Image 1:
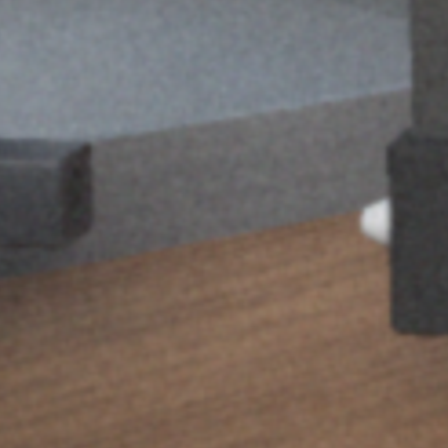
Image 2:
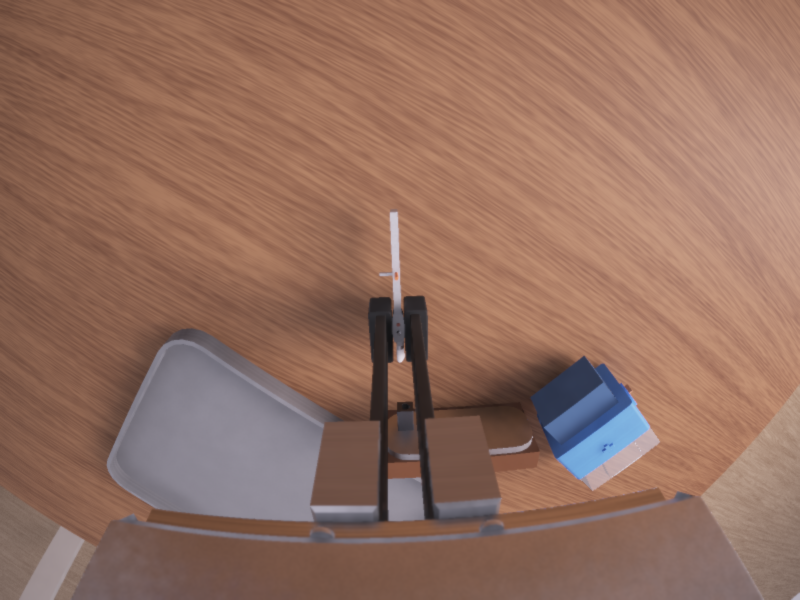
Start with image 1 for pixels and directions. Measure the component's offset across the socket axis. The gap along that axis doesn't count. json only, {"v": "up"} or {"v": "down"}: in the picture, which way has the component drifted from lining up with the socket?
{"v": "down"}
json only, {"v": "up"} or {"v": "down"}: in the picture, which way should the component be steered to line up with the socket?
{"v": "up"}
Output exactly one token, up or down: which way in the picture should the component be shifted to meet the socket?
up
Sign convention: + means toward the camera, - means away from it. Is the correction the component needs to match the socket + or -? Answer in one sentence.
The correction is +.
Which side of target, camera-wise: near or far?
Far.
